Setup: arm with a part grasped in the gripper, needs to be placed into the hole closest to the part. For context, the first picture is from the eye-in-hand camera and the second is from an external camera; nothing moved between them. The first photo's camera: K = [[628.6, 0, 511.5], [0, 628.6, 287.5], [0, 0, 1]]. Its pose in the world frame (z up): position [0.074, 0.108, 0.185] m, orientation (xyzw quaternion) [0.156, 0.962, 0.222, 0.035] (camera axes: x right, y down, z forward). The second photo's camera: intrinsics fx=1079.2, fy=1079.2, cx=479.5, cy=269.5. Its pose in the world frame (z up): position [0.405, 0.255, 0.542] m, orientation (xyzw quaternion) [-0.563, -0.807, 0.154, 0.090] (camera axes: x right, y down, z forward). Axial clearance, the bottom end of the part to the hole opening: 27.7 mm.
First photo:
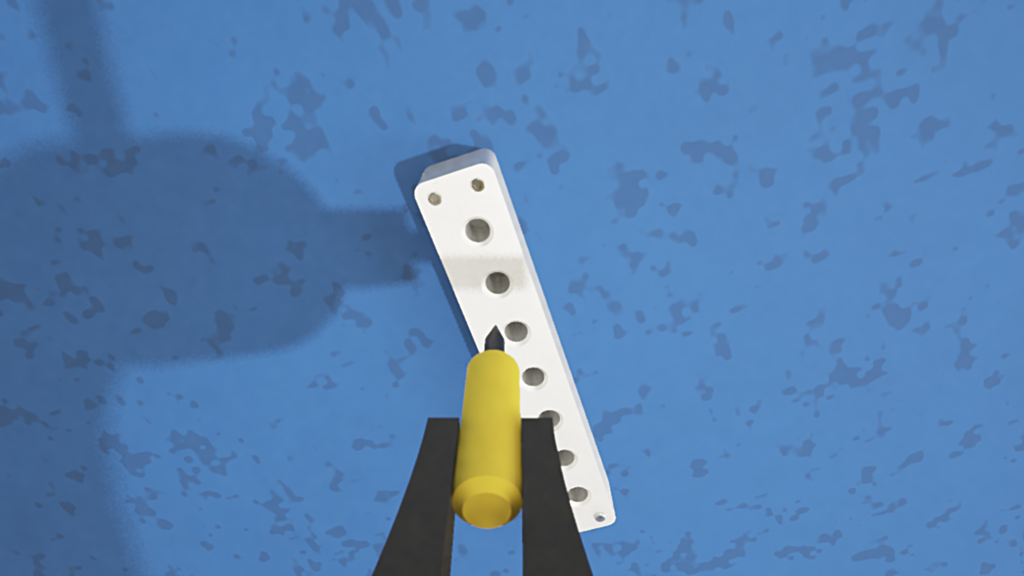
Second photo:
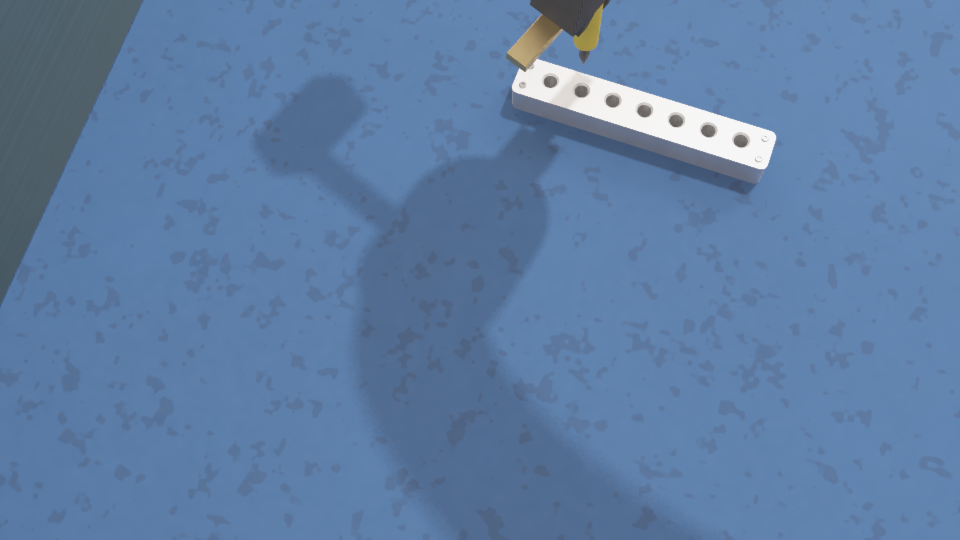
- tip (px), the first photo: (495, 325)
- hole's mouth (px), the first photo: (497, 284)
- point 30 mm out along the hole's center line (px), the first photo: (495, 333)
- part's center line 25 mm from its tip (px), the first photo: (493, 379)
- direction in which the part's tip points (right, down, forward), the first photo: [0.00, -0.44, 0.90]
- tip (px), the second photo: (583, 63)
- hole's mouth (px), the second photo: (581, 90)
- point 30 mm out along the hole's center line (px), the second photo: (584, 62)
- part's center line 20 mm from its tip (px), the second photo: (585, 43)
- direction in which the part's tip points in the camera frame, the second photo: [0.03, 0.35, 0.94]
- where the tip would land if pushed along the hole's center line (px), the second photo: (580, 89)
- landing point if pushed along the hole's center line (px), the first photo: (497, 281)
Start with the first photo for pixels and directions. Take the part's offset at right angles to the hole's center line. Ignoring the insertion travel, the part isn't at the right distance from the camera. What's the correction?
Move it farther from the camera.
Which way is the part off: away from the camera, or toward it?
toward
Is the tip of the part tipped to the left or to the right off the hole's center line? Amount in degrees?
0.1° right
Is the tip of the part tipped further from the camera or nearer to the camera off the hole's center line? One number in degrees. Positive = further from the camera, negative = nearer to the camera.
-0.3
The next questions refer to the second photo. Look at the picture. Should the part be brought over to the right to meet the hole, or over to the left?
right
